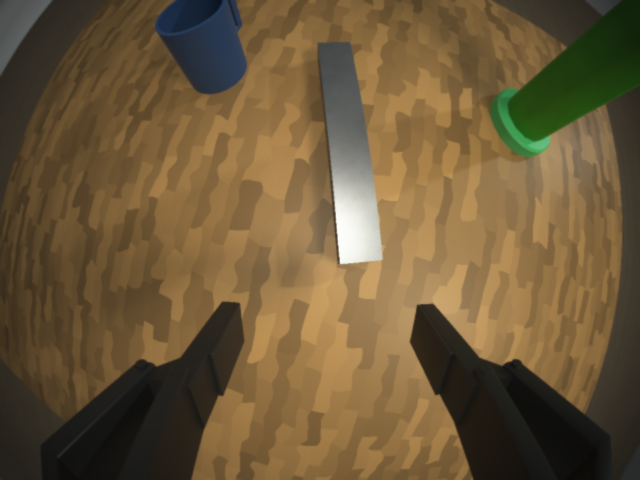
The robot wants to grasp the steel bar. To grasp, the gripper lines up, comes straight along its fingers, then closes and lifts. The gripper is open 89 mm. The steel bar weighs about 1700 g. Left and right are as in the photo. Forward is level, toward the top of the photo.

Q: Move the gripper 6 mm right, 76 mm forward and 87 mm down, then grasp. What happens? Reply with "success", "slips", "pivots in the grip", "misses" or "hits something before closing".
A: pivots in the grip

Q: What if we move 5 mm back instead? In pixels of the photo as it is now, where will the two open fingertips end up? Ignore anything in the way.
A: [243, 332] and [413, 333]

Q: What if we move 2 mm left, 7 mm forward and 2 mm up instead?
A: [236, 310] and [410, 312]

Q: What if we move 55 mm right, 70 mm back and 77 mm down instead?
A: [336, 385] and [436, 378]

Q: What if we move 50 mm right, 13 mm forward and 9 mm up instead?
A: [340, 300] and [498, 294]

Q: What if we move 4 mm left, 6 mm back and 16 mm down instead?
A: [244, 327] and [397, 329]

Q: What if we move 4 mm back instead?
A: [242, 329] and [412, 330]

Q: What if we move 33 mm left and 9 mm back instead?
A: [186, 334] and [351, 343]

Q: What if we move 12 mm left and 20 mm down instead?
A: [232, 314] and [383, 318]
